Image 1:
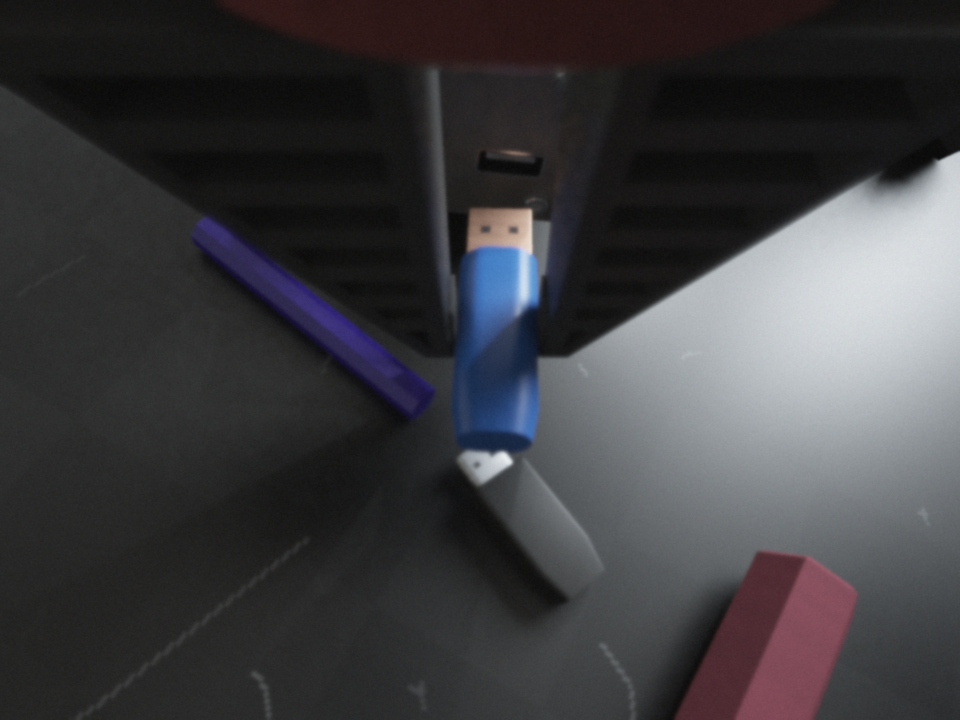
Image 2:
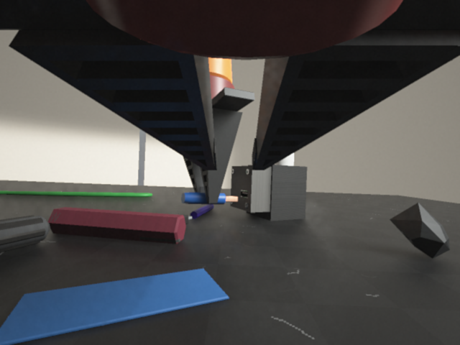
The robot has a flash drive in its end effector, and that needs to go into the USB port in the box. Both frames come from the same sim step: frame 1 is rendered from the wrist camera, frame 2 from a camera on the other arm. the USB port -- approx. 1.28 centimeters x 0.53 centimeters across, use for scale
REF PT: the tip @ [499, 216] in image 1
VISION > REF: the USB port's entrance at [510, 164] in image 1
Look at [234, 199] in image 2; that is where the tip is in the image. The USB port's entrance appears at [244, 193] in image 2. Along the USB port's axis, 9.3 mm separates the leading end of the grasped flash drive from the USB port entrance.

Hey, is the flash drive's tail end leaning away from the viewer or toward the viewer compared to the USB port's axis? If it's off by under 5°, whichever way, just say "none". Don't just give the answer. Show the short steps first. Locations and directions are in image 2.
If it were straight, the flash drive would be seen about 62° from end-on
It's seen about 63° from end-on
Its tail end leans 63 - 62 = 1° away from the viewer, so its tip points toward the viewer
=> none

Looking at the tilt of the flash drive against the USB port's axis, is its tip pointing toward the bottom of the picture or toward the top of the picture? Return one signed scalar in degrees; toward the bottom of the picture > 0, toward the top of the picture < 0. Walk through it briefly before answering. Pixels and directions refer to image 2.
Tip at [234, 199]
30 mm back along its center line: [203, 198]
If it were straight, that would be at [204, 199]
The difference has a component of 1.3 px toward the top of the picture
At about 1.16 px/mm, that's 1.3 / 1.16 = 1.1 mm
Its tail end leans asin(1.1 / 30) = 2° that way, so its tip points toward the bottom of the picture
=> 2

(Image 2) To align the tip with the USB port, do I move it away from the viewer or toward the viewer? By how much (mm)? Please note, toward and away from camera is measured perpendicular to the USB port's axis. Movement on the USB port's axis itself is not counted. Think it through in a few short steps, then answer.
Image 2: tip at [234, 199], USB port at [244, 193]
Image 1: tip at [499, 216], USB port at [510, 164]
Let g be the gap along the axis, d the offset away from image 2's camera, and s the offset downward in image 2
s ≈ 4.8 mm
In image 2 it looks 8.9 mm out along the axis: 0.86 g + 0.5 d - 0.01 s = 8.9
In image 1 it looks -2.1 mm across the axis (right is positive): -1.0 d - 0.06 s = -2.1
Solving: g = 9.4 mm, d = 1.8 mm
=> toward, 1.8 mm

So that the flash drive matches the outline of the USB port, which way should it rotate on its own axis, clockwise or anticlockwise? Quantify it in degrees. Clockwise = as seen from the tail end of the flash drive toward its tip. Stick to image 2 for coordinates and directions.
clockwise, 7°

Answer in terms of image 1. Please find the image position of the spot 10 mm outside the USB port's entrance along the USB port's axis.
[510, 201]

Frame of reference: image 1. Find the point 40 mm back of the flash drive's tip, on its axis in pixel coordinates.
[495, 394]

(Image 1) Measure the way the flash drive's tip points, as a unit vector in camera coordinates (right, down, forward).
[0.03, -0.85, 0.52]

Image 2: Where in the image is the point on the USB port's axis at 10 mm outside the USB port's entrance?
[234, 194]

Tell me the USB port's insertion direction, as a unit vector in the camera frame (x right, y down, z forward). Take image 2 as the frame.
[0.89, 0.03, 0.45]

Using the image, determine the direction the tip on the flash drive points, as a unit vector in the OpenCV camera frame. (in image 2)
[0.90, 0.07, 0.43]

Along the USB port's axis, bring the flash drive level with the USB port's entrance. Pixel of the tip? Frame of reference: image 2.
[243, 199]

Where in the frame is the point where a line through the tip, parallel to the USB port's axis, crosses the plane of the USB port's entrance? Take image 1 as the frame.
[500, 181]

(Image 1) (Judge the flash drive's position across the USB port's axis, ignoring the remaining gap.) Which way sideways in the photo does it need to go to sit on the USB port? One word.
right
